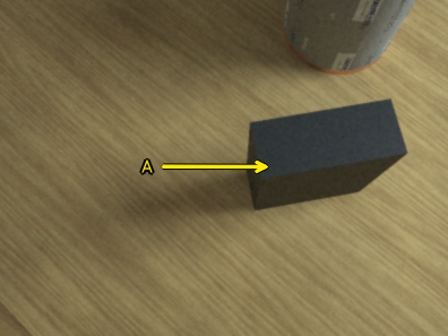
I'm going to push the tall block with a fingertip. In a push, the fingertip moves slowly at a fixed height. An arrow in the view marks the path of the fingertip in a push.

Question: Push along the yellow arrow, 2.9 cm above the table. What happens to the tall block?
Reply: It slides along with almost no turn.
